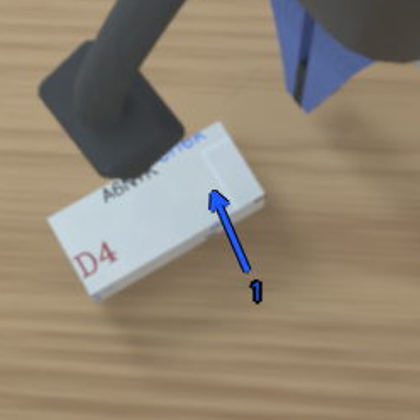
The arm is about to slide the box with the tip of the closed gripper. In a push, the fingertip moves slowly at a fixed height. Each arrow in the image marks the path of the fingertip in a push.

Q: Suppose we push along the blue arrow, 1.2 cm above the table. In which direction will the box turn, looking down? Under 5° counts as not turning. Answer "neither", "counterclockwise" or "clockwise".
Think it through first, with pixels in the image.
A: The push goes from (246, 269) to (214, 193).
In the image, it goes mostly up.
The center of mass is at (158, 212).
The push's line passes right of the center of mass.
Pushing up, right of the center of mass, turns it counterclockwise.
Answer: counterclockwise
